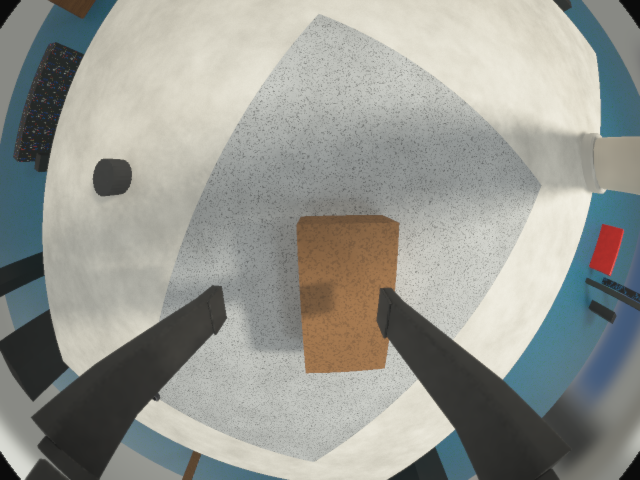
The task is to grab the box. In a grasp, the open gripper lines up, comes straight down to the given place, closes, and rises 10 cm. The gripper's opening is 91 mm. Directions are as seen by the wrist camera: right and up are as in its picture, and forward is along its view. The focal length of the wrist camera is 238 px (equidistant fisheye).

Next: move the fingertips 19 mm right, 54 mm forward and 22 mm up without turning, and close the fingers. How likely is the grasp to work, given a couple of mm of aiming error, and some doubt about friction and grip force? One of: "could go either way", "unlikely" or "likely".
could go either way

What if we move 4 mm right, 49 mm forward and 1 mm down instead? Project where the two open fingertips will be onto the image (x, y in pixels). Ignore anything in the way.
(252, 289) and (367, 289)

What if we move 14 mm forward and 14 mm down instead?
(234, 317) and (371, 320)

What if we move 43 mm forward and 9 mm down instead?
(246, 299) and (364, 301)

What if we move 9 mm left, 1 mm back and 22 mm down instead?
(214, 335) and (362, 340)
